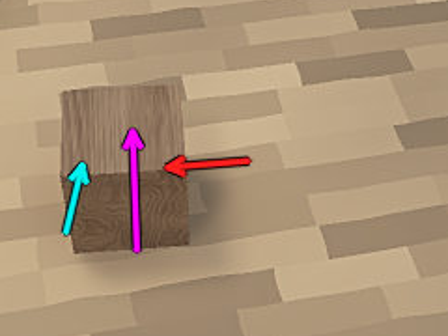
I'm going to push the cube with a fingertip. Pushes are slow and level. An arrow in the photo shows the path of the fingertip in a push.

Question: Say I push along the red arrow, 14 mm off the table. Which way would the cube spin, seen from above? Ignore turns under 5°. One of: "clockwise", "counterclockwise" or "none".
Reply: counterclockwise
